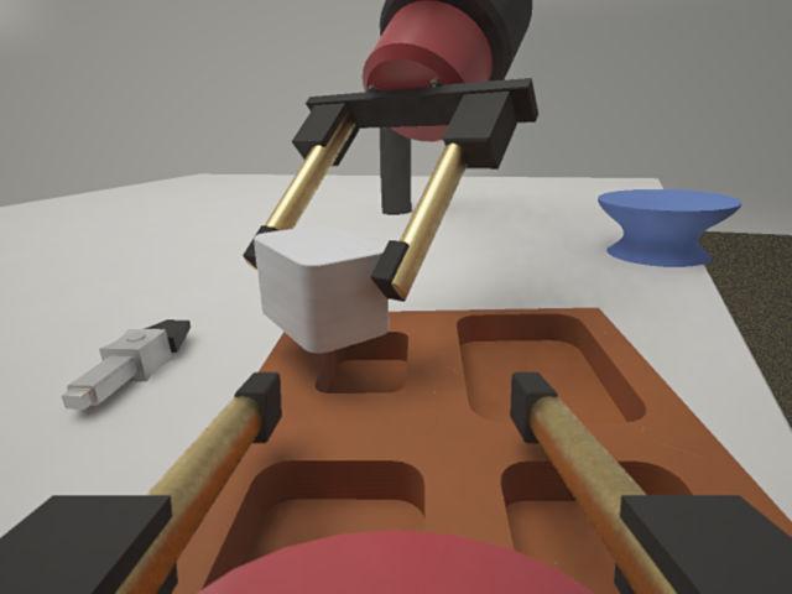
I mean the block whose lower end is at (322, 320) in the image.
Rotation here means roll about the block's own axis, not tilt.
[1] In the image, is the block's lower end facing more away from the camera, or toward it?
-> away
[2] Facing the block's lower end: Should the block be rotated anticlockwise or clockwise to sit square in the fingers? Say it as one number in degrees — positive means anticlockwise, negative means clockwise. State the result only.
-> -21
